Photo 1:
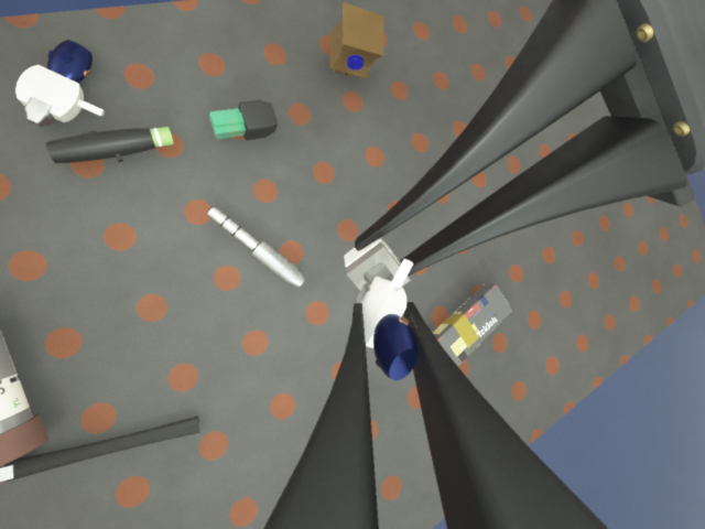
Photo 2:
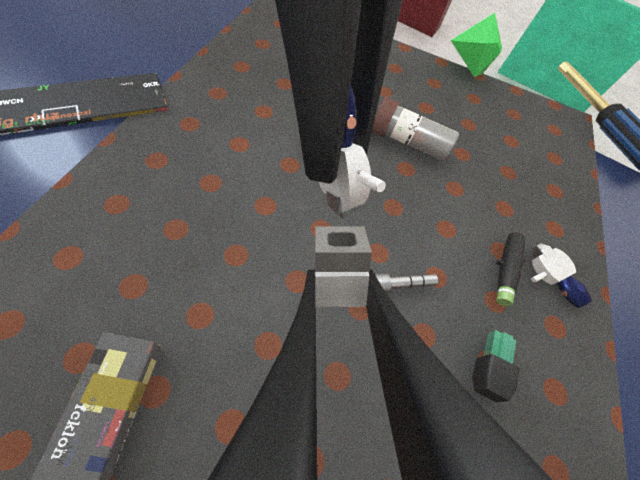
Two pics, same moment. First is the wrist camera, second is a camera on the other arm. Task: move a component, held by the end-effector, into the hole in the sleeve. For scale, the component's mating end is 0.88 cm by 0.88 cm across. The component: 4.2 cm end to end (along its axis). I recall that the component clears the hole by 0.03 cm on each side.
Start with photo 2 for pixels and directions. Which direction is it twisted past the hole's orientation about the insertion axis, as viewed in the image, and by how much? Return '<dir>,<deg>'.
counterclockwise,28
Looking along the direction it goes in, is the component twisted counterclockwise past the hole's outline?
Yes.
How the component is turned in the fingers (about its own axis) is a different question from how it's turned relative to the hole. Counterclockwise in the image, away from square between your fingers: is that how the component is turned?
No
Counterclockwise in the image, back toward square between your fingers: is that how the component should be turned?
Yes
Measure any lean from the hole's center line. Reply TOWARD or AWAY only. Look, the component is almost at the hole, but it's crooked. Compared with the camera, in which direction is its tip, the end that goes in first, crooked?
AWAY
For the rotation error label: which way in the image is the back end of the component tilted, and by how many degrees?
Left, 6°
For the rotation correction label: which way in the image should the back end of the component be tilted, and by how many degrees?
Right, 6°
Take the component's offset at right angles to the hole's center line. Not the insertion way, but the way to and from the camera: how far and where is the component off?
5.3 mm too far from the camera
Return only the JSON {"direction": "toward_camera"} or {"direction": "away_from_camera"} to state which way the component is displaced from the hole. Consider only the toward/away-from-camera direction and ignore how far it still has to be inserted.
{"direction": "away_from_camera"}
